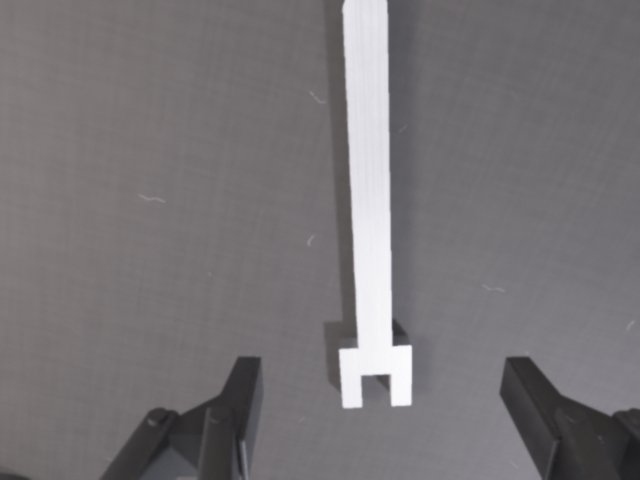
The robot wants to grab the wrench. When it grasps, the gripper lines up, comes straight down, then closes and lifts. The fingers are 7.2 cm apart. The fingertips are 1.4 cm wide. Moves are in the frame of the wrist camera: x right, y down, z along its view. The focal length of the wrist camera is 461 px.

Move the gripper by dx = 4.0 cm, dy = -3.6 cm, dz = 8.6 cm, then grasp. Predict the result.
A finger hits the wrench on the way in.
